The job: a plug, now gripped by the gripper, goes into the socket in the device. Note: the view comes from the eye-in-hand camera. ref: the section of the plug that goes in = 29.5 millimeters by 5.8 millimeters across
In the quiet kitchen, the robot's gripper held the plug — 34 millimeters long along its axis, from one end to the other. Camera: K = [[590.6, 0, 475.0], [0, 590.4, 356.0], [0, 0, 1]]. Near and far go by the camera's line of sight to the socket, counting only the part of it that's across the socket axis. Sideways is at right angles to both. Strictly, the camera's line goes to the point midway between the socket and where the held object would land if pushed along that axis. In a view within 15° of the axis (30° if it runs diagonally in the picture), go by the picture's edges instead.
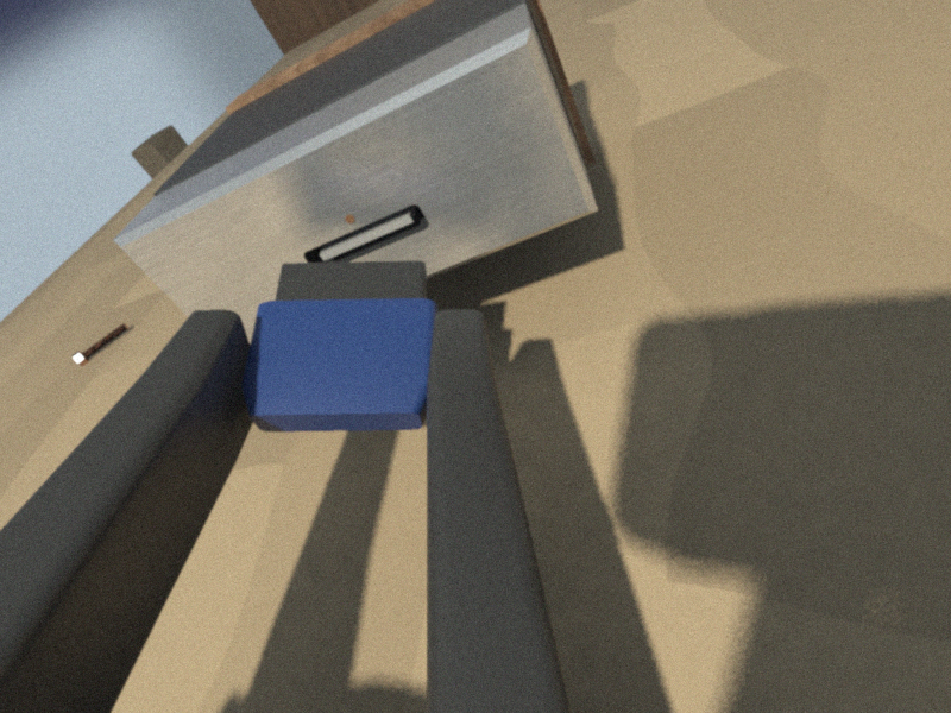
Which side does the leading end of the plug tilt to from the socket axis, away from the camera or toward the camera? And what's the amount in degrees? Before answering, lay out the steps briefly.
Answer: Leading end at (355, 270)
30 mm back along its center line: (340, 400)
If it were straight, that would be at (324, 366)
The difference has a component of 35.5 px away from the camera
At about 4.01 px/mm, that's 35.5 / 4.01 = 8.9 mm
Its back end leans asin(8.9 / 30) = 17° that way, so its leading end points toward the camera
So: toward, 17°
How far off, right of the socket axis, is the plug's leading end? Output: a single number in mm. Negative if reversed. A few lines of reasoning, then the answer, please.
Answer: Leading end at (355, 270), socket at (364, 240)
Gap along the axis ≈ 11.9 mm
Pushed straight in, it lands at (364, 240)
Its miss has a component of 0.1 px left
Scale that way ≈ 4.61 px/mm
Offset = 0.1 / 4.61 = 0.0 mm
So: 0.0
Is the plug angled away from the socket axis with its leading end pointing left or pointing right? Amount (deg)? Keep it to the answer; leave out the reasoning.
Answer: left, 9°
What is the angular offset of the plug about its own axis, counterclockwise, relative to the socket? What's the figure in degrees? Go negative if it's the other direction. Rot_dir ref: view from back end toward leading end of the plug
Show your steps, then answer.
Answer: Across its leading end, its midline runs from (284, 271) to (426, 268)
Matched to the socket, that would run from (298, 288) to (417, 249)
So it's rolled about 24° clockwise
So: -24
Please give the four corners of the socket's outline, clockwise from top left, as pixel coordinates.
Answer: (300, 253), (417, 202), (431, 227), (317, 275)
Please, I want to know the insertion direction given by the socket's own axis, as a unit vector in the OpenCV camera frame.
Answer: [0.02, -0.65, 0.76]
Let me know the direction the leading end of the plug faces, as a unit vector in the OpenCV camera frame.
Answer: [-0.01, -0.87, 0.50]
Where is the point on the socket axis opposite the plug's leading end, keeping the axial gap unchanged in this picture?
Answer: (355, 269)
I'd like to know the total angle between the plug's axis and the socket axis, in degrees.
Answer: 19°
